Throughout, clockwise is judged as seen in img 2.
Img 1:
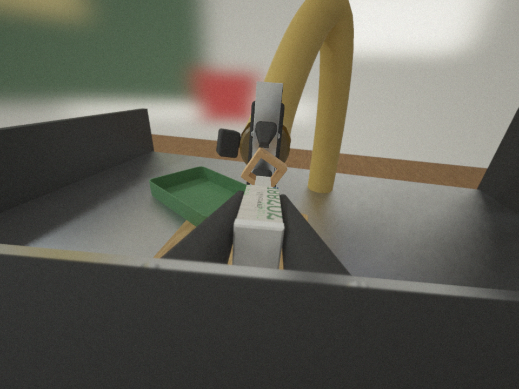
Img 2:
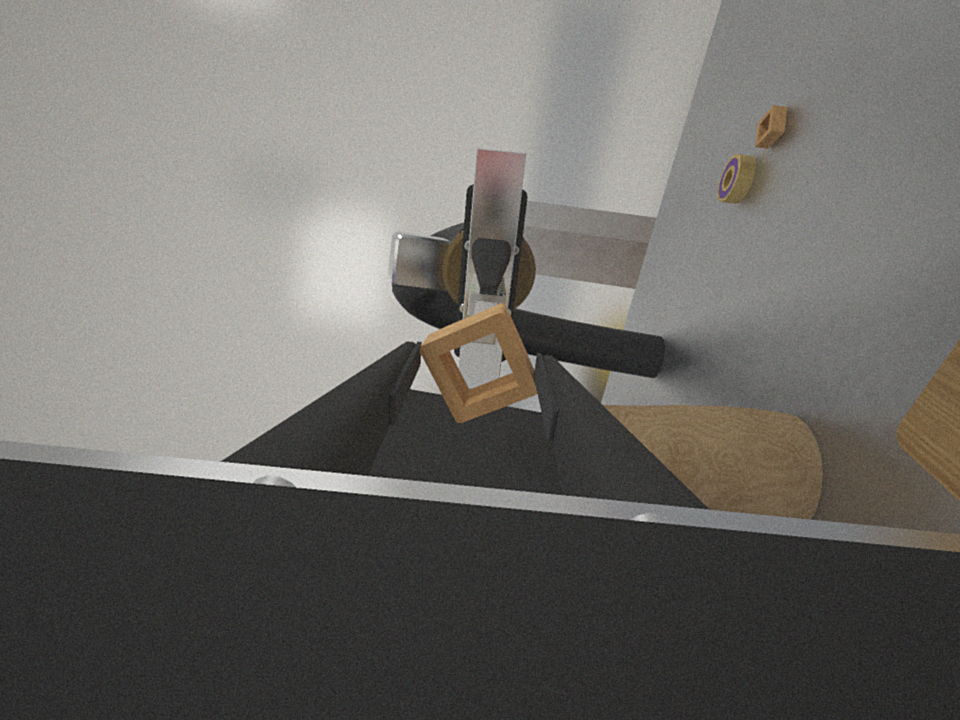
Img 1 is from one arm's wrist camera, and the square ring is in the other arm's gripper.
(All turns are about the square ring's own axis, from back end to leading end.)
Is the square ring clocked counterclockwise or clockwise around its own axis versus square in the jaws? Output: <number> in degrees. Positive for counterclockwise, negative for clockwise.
30
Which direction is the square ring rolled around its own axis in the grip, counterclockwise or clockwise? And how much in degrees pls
Counterclockwise, 30°
